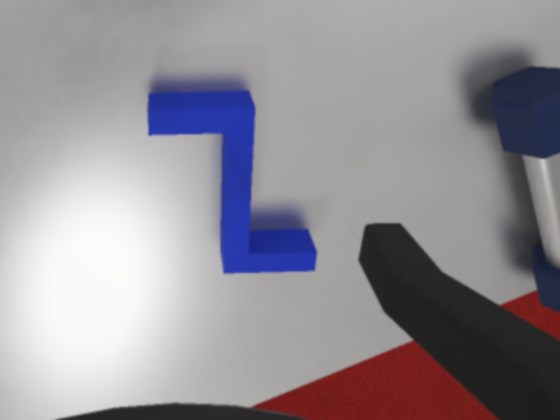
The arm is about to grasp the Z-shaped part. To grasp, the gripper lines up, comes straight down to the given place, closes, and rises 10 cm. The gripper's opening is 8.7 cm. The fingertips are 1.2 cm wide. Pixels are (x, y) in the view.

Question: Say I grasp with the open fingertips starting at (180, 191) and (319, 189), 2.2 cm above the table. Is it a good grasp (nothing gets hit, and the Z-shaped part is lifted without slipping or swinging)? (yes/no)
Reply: yes
